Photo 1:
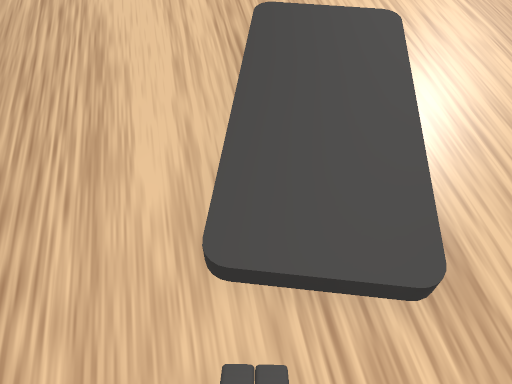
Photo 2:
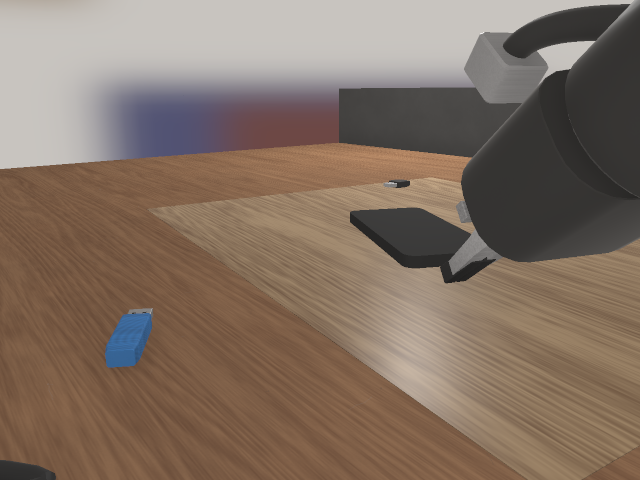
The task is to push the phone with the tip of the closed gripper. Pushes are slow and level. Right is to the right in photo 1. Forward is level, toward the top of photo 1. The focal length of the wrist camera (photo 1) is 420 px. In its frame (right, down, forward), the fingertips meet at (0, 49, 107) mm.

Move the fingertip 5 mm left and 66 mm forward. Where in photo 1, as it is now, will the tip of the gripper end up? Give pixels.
(241, 182)

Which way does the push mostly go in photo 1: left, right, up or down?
up

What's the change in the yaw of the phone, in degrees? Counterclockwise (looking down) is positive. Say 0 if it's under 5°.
-10
